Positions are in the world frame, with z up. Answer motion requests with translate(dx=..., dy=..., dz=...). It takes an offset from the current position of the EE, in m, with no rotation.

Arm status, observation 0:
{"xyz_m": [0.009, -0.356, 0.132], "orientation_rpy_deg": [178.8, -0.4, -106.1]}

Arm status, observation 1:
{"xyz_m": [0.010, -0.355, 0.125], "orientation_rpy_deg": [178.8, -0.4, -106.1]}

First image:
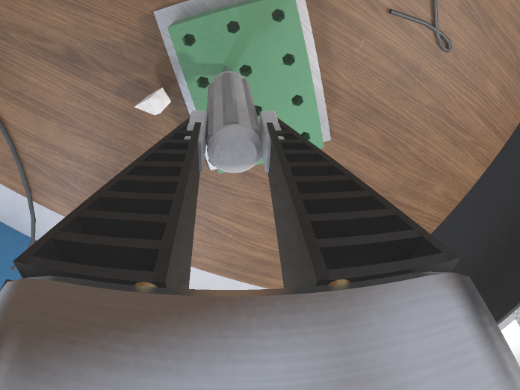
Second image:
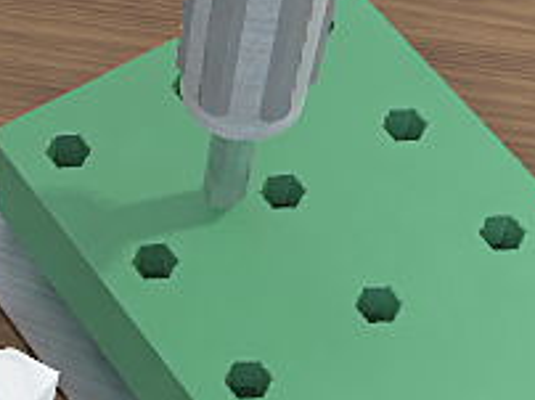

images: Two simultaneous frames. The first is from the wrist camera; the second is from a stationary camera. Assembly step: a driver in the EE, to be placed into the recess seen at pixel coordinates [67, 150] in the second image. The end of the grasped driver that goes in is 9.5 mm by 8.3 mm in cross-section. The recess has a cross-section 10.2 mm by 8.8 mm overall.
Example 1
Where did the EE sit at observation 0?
[0.009, -0.356, 0.132]
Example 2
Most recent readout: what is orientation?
[178.8, -0.4, -106.1]
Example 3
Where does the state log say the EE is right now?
[0.010, -0.355, 0.125]
